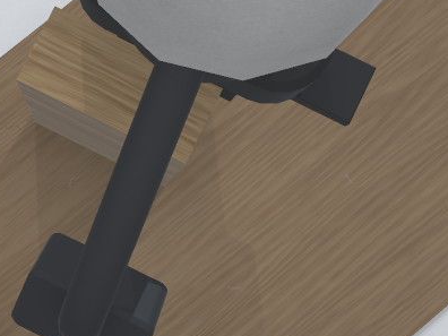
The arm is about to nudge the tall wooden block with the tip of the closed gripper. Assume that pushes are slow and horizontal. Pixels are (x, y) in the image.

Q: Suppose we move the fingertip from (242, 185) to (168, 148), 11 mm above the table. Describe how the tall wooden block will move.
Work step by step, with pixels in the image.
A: In the image, it goes mostly left.
The center of mass is at (116, 107). Projected to the push's height, it's at (114, 121).
The push's line passes through the center of mass.
Pushing left, through the center of mass, slides it with almost no turn.
Answer: It slides along with almost no turn.
